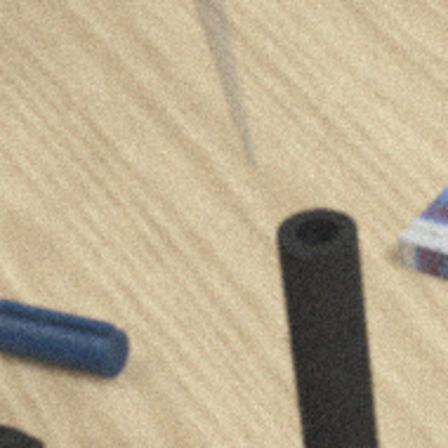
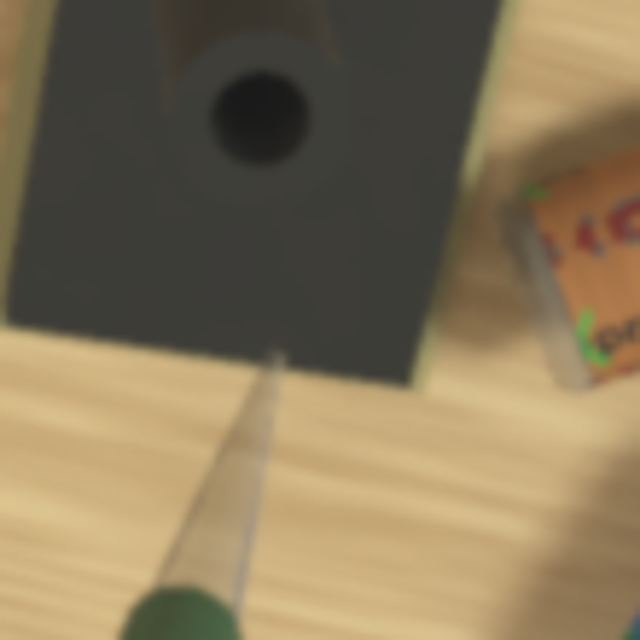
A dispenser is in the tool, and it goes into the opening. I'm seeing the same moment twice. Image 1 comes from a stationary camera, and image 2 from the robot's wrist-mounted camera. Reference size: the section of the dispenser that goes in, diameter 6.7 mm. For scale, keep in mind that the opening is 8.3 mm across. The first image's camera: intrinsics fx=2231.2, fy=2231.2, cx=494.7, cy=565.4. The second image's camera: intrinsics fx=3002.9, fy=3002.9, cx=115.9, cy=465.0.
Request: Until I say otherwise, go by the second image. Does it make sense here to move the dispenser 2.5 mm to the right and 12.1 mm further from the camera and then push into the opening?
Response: No. That move goes the wrong way. Tilt the dispenser's back end 11 deg to the right and 3 deg further from the camera, pivoting on its tip. Shift the dispenser 2.5 mm to the right and 12.1 mm nearer to the camera. Then slide it straight in.

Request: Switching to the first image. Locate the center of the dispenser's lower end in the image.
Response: [252, 165]

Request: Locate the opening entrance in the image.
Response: [316, 231]

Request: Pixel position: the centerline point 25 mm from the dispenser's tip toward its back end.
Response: [216, 28]

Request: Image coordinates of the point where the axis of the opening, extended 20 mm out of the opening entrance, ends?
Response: [306, 137]

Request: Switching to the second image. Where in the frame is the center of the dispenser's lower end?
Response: [276, 357]

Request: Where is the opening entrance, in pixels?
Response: [260, 119]

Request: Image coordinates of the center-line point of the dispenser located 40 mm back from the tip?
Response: [197, 596]

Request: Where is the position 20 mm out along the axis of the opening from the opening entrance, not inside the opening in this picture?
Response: [279, 206]

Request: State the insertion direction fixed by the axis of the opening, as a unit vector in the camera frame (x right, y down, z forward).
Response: [-0.03, -0.43, 0.90]

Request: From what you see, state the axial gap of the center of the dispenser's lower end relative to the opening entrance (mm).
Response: 20.5 mm

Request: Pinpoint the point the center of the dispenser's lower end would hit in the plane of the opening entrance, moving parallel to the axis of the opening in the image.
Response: [257, 259]

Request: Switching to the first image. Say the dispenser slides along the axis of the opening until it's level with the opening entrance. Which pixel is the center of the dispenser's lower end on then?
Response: [265, 262]

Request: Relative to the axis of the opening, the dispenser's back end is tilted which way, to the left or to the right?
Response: Left

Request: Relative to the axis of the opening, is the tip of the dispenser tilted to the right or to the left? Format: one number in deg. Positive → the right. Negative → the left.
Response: 7
